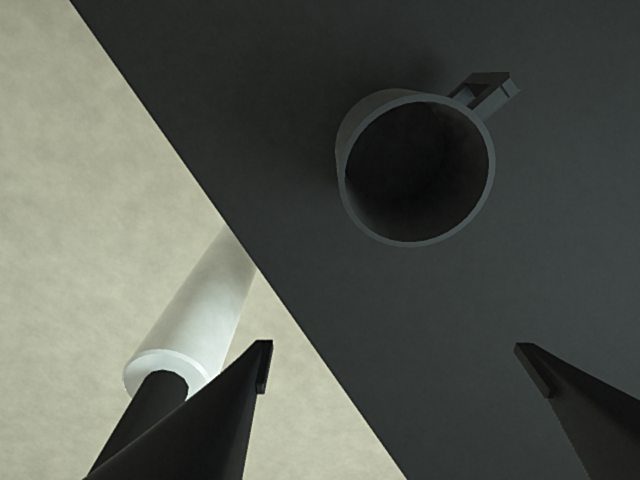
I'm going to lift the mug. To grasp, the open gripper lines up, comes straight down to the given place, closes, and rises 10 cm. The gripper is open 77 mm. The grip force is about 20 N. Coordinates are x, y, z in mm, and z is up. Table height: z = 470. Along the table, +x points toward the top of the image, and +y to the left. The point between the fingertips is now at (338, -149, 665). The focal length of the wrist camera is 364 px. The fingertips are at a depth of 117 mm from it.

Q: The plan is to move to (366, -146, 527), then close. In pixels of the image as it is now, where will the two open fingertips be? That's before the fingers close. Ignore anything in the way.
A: (295, 163) and (417, 163)

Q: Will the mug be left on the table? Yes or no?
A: No

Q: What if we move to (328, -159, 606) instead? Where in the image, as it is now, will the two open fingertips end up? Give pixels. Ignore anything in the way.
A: (311, 279) and (472, 280)

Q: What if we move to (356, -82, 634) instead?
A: (107, 251) and (308, 252)

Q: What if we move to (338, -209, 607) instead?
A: (419, 261) and (586, 263)
